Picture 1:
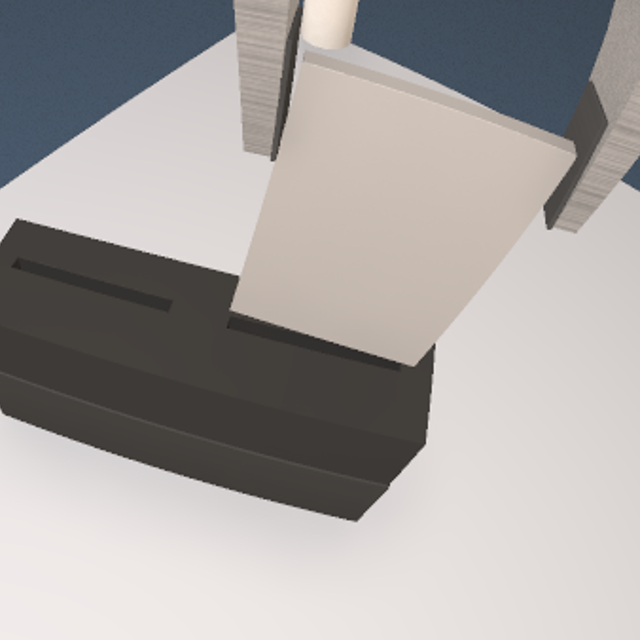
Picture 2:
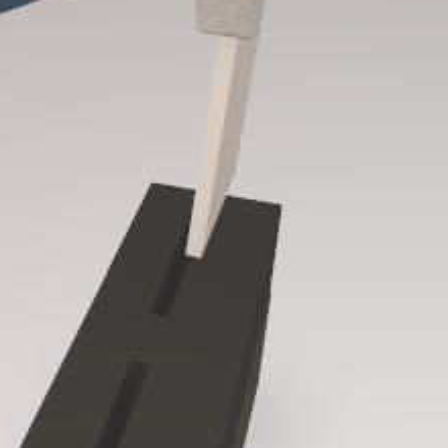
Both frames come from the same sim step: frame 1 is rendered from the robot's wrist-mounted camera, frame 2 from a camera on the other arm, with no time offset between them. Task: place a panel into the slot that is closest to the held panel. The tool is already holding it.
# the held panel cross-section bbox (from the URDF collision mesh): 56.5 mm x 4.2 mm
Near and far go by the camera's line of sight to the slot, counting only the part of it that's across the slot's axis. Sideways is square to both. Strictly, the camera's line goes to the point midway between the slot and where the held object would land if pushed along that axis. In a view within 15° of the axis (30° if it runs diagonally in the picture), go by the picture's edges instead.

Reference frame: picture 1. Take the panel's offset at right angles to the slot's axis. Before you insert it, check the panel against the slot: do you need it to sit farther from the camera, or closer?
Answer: Farther

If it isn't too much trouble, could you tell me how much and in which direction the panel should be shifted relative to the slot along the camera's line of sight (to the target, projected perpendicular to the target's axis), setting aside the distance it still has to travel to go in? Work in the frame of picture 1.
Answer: 7.7 mm away from the camera

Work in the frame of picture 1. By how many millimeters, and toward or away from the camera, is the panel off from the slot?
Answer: 7.7 mm toward the camera.

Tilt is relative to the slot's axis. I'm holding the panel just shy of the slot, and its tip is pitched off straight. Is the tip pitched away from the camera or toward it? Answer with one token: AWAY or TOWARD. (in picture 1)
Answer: AWAY

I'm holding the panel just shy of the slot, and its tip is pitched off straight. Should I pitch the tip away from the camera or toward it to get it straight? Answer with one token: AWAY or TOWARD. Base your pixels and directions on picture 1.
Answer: TOWARD

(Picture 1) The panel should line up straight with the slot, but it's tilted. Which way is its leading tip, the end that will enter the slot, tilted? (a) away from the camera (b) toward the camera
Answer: a

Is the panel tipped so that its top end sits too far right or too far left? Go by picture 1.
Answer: right
